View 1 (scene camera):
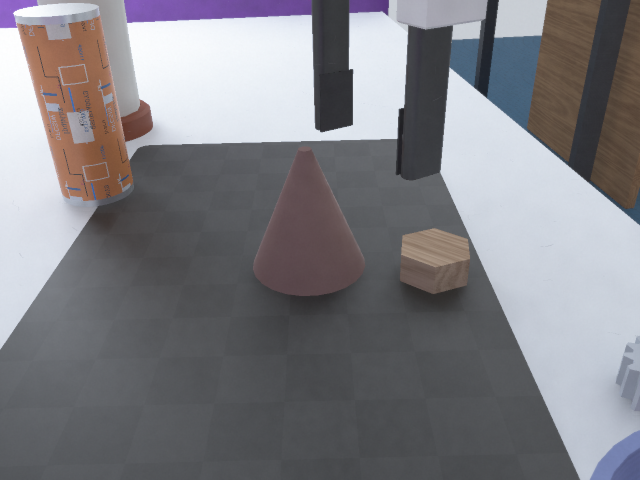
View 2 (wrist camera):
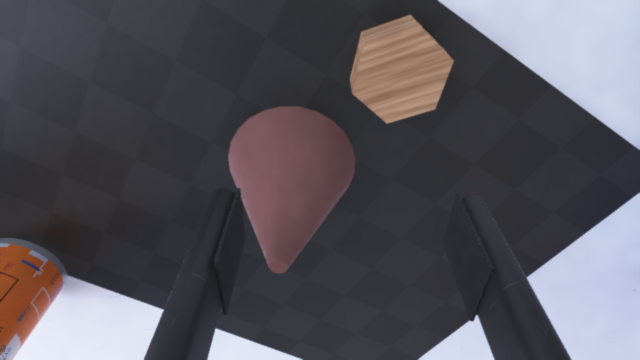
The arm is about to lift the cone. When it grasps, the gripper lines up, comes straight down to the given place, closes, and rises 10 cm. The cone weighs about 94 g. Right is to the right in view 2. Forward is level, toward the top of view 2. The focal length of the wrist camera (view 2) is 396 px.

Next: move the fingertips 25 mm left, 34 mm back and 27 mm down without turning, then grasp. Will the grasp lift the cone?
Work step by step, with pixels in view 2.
Open fingertips: (205, 233) and (363, 237)
Their height above the table: 51 mm
Way in: clear.
The fingers overlap it by 25 mm from their tips.
Width at the pads: 26 mm
Once gripped, the pads press on it about 20° from head-on.
Weight: about 94 g
Center of mass: (289, 187), 3 mm horizontally from the middle of where it's gripped
The pads can hold that.
Answer: Yes.

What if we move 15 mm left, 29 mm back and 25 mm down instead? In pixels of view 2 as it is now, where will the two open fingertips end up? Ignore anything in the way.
(227, 229) and (388, 233)

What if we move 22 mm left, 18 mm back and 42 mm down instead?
(214, 186) and (369, 190)

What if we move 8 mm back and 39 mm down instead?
(260, 172) and (422, 176)

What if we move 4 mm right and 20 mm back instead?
(260, 256) and (449, 261)

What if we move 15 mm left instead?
(200, 213) and (405, 219)

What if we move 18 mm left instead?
(189, 213) and (395, 219)

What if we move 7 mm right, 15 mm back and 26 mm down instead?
(273, 203) and (442, 207)

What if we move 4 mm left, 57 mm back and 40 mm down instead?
(260, 251) and (399, 255)
